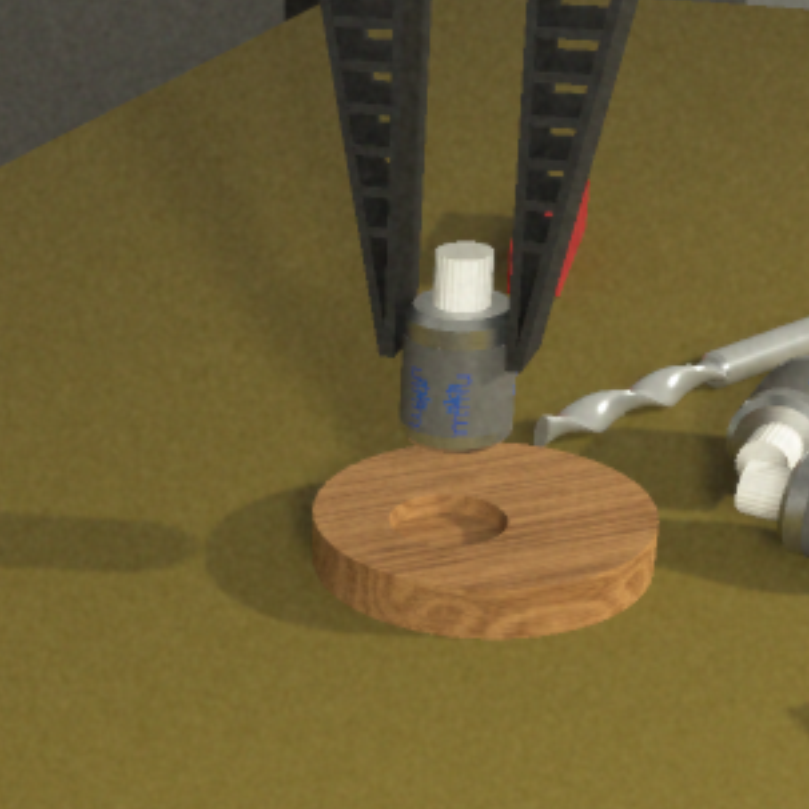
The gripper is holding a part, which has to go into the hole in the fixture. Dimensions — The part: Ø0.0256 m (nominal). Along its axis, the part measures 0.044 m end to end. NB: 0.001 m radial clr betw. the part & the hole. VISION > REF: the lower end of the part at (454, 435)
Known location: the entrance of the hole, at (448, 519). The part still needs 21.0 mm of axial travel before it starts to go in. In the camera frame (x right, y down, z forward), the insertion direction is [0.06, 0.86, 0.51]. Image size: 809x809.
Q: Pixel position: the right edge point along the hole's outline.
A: (508, 521)
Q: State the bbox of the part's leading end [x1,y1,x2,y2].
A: [407, 416, 502, 454]
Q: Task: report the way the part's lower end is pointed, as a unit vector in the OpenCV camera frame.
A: [0.06, 0.86, 0.51]
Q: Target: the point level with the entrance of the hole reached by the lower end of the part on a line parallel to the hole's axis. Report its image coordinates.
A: (450, 516)
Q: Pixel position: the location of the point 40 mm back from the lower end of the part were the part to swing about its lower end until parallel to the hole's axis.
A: (463, 268)
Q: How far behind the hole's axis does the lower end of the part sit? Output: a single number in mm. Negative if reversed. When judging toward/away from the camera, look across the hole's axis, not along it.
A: 1.6
